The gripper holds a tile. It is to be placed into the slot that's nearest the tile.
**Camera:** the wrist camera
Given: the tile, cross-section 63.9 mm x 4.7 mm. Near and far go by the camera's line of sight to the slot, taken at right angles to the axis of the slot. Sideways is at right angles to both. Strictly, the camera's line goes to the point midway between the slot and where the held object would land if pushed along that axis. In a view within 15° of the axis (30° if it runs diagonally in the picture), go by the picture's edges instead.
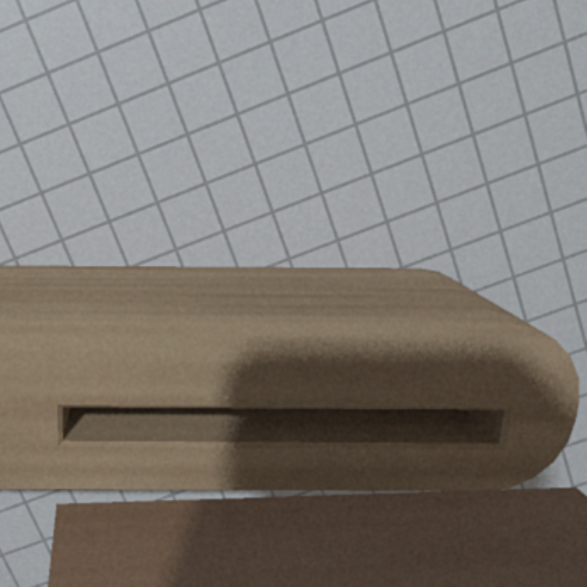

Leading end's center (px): (319, 511)
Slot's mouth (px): (283, 427)
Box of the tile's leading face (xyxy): [56, 486, 575, 537]
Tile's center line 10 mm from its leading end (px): (349, 567)
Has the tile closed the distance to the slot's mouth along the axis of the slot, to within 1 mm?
No
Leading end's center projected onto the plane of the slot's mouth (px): (289, 441)
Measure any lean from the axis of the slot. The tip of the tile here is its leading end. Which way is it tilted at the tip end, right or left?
left
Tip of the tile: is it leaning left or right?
Left.
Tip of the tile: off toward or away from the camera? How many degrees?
Toward, 2°
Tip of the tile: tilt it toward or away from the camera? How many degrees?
Away, 2°
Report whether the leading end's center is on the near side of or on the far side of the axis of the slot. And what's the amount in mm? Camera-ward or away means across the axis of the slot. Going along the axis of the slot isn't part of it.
Far side, 2.4 mm
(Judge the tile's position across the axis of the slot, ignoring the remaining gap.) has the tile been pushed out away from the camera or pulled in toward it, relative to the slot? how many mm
pushed out away from the camera, 2.4 mm
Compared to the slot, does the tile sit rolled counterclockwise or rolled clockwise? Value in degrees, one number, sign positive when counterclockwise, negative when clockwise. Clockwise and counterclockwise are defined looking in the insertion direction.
0
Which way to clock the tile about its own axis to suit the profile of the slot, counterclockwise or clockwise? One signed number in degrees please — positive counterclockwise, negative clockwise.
0
